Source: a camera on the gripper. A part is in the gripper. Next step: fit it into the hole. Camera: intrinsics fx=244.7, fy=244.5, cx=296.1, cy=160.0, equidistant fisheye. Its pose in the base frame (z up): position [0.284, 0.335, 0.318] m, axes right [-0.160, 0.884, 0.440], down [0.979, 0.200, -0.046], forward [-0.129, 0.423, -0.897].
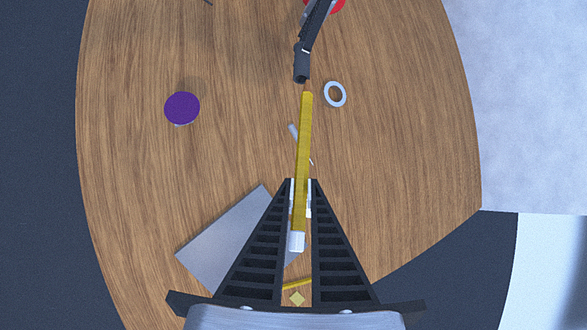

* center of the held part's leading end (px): (307, 76)
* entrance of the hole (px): (301, 79)
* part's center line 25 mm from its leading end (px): (306, 100)
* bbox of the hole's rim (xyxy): [295, 75, 307, 82]
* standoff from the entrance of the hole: 2 mm
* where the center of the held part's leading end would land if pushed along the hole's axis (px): (308, 74)
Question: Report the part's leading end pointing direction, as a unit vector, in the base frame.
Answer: [-0.97, 0.02, -0.23]
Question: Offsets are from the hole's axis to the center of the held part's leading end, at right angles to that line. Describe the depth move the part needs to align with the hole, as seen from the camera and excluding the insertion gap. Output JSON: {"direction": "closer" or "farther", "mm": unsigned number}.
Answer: {"direction": "farther", "mm": 6}
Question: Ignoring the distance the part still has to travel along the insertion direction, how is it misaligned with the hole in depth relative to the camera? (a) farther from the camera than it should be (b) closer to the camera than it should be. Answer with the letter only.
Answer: b
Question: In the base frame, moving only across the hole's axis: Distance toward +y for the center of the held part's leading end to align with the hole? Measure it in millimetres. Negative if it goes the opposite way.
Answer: -2
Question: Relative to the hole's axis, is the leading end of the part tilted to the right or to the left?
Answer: right
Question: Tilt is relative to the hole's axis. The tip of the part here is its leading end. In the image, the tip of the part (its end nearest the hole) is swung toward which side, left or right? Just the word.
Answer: right
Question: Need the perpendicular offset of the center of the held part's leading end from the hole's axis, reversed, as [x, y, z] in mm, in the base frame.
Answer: [2.2, -1.8, -7.9]
